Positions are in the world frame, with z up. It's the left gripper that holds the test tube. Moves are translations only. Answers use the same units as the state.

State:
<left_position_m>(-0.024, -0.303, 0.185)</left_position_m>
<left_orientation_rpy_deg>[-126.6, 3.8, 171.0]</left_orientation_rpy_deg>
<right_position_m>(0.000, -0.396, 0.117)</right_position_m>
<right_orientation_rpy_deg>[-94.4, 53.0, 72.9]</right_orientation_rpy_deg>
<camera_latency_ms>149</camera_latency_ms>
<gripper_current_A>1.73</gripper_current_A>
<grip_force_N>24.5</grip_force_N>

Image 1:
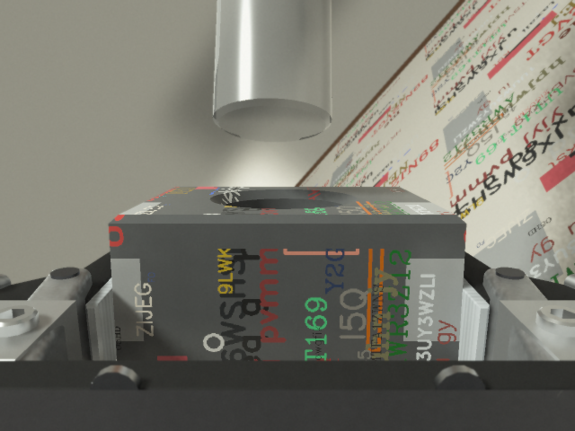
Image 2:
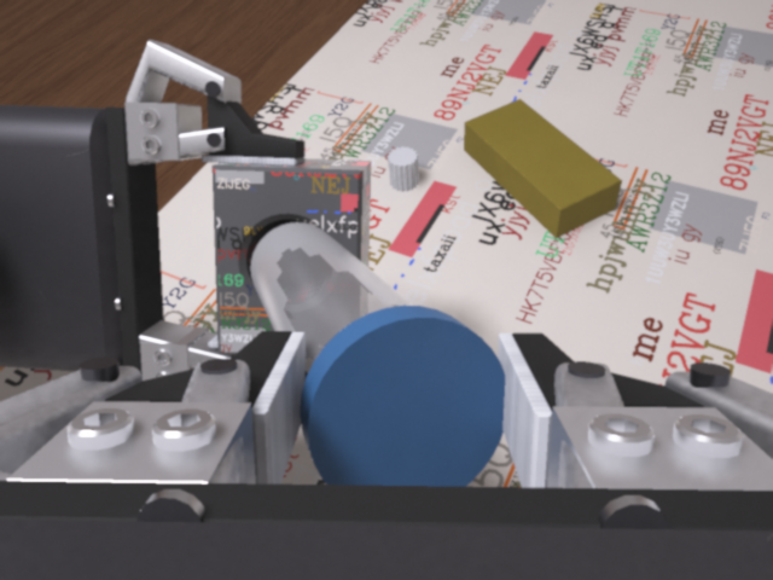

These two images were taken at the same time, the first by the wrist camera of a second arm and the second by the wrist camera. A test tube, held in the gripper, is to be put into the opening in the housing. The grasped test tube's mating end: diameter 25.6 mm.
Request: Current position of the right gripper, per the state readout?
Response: (0.000, -0.396, 0.117)
